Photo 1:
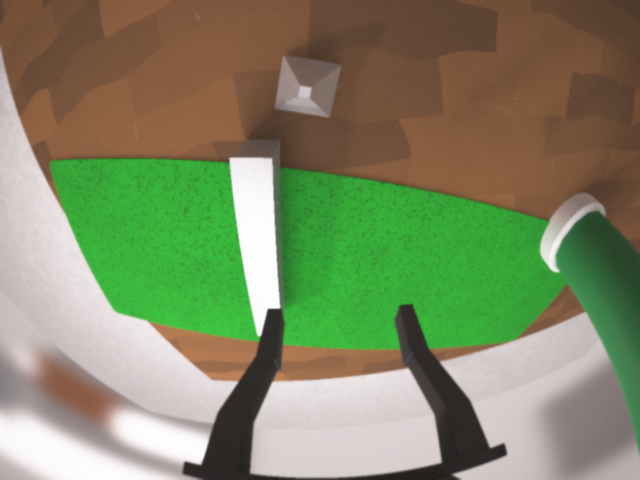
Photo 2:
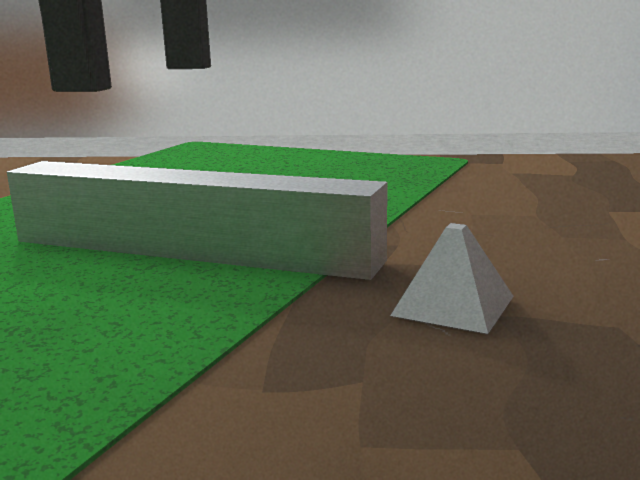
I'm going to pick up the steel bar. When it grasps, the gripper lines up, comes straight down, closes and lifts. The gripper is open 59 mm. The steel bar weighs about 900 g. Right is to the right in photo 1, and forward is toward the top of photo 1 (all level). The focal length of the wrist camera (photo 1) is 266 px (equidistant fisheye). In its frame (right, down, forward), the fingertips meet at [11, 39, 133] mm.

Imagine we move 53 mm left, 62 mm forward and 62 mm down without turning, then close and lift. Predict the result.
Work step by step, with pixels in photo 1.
Open fingertips: [198, 160] and [296, 152]
Their height above the table: 15 mm
Way in: clear.
The fingers overlap it by 17 mm from their tips.
Width at the pads: 22 mm
Once gripped, the pads press on it head-on.
Weight: about 900 g
Center of mass: [264, 258], 79 mm horizontally from the middle of where it's gripped
That's more twist than the pads can resist.
Answer: It swings in the fingers, since they grip too far from its center of mass.

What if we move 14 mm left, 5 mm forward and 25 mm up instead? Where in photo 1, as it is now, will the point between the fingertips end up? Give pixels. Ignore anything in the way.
[311, 354]

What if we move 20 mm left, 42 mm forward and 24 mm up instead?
[294, 300]

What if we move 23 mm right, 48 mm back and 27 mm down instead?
[366, 323]

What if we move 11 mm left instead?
[319, 315]

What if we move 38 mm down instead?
[337, 265]

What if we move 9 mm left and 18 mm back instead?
[323, 333]

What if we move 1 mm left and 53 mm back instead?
[334, 359]

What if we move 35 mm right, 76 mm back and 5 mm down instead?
[379, 364]
